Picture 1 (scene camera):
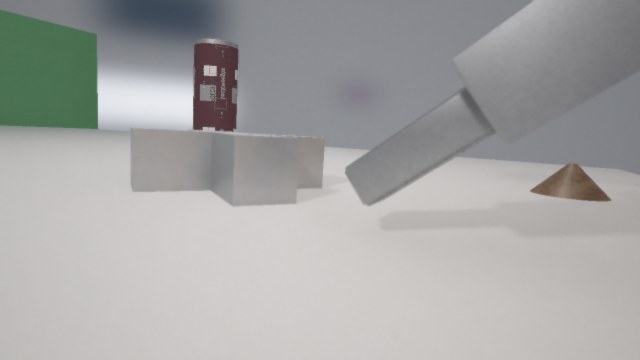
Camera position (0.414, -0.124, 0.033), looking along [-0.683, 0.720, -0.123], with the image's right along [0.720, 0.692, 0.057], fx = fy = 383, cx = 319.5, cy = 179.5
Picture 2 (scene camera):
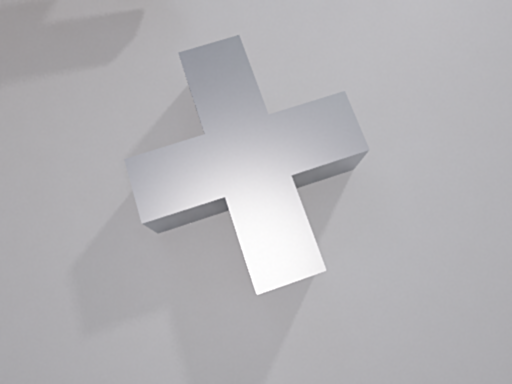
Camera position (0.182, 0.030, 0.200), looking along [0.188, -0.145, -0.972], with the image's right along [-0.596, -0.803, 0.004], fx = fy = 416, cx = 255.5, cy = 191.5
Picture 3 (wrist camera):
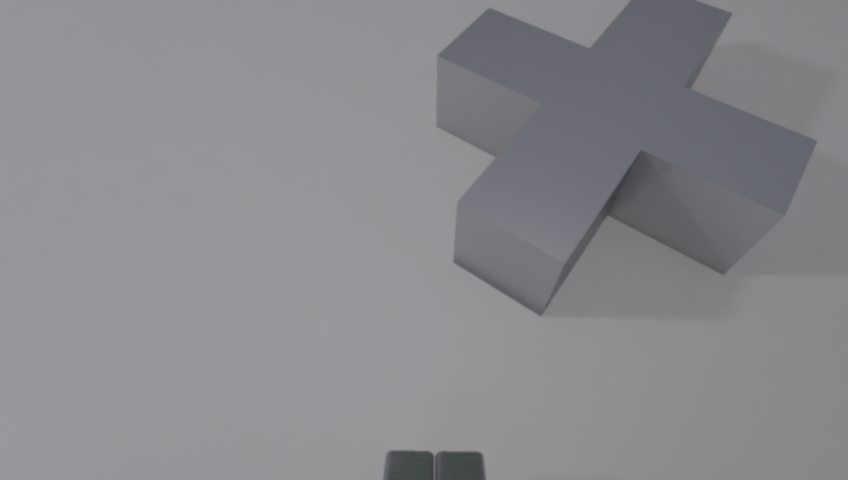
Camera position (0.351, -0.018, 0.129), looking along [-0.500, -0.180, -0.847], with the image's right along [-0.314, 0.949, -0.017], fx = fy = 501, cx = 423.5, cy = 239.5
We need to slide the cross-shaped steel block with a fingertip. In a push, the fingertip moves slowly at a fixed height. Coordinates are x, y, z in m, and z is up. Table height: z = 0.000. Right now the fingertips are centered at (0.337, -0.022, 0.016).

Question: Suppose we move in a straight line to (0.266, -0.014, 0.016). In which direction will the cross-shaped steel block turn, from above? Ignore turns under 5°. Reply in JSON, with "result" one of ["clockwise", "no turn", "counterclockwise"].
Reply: {"result": "no turn"}

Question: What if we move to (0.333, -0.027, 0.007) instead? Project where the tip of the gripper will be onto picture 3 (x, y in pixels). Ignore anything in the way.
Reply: (417, 450)

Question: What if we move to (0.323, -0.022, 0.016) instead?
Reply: (453, 408)

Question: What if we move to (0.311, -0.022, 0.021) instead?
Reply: (469, 348)
